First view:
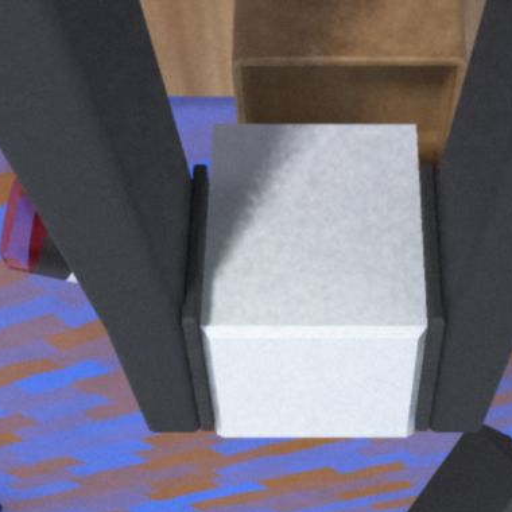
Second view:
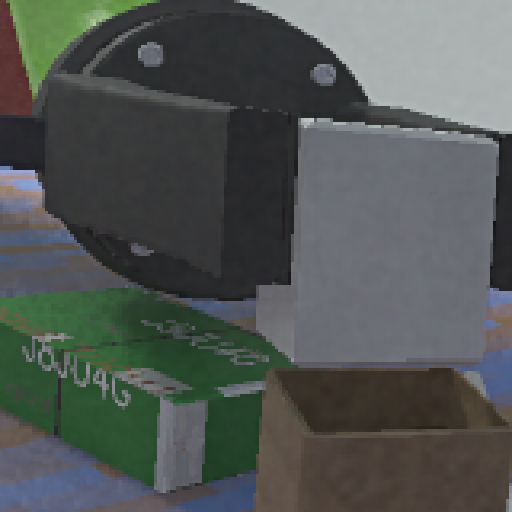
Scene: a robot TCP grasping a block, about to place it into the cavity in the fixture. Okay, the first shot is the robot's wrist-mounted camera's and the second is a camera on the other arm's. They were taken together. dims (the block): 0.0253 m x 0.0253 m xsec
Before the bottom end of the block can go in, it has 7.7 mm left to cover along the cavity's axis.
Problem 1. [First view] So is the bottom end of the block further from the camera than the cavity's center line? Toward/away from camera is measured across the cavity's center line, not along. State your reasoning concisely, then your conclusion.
The first view: leading end at (315, 184), cavity at (347, 130)
The second view: leading end at (366, 350), cavity at (389, 397)
Let g be the gap along the axis, d the offset away from the first view's camera, and s the offset to the right in the first view
s ≈ -4.4 mm
In the first view it looks 7.0 mm out along the axis: 0.81 g + 0.59 d + 0.01 s = 7.0
In the second view it looks 6.4 mm out along the axis: 0.95 g - 0.3 d + 0.1 s = 6.4
Solving: g = 7.7 mm, d = 1.4 mm
Answer: Yes
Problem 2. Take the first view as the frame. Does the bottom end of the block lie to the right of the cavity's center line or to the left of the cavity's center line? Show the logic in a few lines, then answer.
Leading end at (315, 184), cavity at (347, 130)
Gap along the axis ≈ 7.7 mm
Pushed straight in, it lands at (315, 137)
Its miss has a component of 32.4 px to the left
Scale that way ≈ 7.35 px/mm
Offset = 32.4 / 7.35 = 4.4 mm
Answer: Left
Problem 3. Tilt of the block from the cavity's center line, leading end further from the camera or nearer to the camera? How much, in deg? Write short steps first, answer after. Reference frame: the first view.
If it were straight, the block would be seen about 56° from end-on
It's seen about 50° from end-on
Its rear end leans 56 - 50 = 6° nearer to the camera, so its leading end points further from the camera
Answer: 6° further
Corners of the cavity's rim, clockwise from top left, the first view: (240, 65), (458, 65), (439, 186), (251, 187)
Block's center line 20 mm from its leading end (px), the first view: (314, 307)
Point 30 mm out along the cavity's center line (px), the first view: (350, 328)
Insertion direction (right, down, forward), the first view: [0.00, -0.91, 0.42]
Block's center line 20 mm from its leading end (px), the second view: (375, 211)
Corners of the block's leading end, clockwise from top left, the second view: (263, 336), (423, 336), (473, 365), (299, 367)
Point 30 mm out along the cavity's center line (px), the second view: (410, 198)
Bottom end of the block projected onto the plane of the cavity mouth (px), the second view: (361, 401)
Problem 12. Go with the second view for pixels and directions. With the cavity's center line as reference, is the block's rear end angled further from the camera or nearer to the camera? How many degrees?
6° further
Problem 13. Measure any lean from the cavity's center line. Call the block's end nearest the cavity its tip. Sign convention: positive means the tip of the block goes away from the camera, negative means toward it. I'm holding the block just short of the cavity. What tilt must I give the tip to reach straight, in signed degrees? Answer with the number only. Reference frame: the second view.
6
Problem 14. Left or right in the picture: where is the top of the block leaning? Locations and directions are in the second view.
Left
